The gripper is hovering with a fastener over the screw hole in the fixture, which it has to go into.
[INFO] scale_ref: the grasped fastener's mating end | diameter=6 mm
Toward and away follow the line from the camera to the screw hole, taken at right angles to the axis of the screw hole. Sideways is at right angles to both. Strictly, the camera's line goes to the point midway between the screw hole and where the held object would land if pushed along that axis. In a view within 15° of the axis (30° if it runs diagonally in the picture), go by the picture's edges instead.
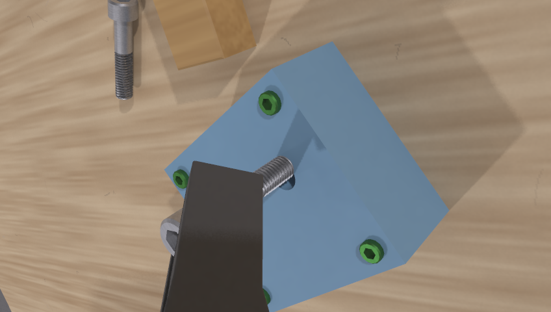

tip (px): (284,166)
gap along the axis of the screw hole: 0.2 mm
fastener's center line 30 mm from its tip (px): (193,229)
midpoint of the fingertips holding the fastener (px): (215,210)
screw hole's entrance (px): (282,176)
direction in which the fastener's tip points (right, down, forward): [0.60, -0.39, 0.70]
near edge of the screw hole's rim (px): (291,170)
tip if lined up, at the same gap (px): (282,176)
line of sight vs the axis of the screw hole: 46 degrees
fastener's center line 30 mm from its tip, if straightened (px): (193,228)
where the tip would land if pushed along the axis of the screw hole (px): (284,166)
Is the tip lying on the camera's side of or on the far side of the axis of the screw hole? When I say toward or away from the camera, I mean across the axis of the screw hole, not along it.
camera's side
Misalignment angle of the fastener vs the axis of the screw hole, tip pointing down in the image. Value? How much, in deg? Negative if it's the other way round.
0
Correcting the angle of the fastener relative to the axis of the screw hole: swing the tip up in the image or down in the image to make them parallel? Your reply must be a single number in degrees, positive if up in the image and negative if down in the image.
0
